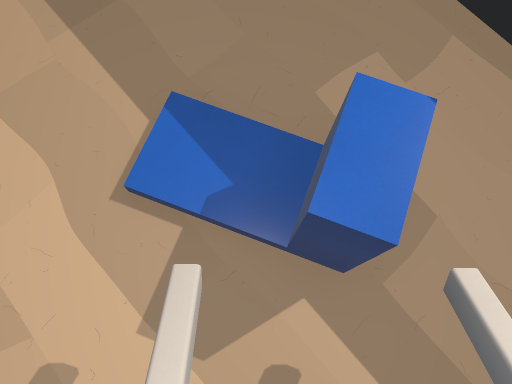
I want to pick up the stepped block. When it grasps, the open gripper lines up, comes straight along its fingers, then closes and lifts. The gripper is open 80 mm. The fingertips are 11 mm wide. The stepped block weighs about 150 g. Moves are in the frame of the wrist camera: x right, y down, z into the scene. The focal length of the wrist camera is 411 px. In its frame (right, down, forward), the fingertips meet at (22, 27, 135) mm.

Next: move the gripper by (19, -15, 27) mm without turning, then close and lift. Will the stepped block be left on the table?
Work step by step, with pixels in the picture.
Open fingertips: (260, 220) and (461, 223)
Their height above the table: 41 mm
Way in: clear.
The fingers overlap it by 24 mm from their tips.
Width at the pads: 32 mm
Once gripped, the pads press on it about 5° from head-on.
Weight: about 150 g
Center of mass: (311, 181)
The pads can hold that.
Answer: No

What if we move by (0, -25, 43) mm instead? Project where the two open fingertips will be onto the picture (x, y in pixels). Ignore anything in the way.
(215, 196) and (399, 199)

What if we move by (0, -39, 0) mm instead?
(202, 154) and (444, 159)

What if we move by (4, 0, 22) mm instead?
(219, 261) and (427, 264)

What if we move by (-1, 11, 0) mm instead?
(197, 306) and (439, 309)
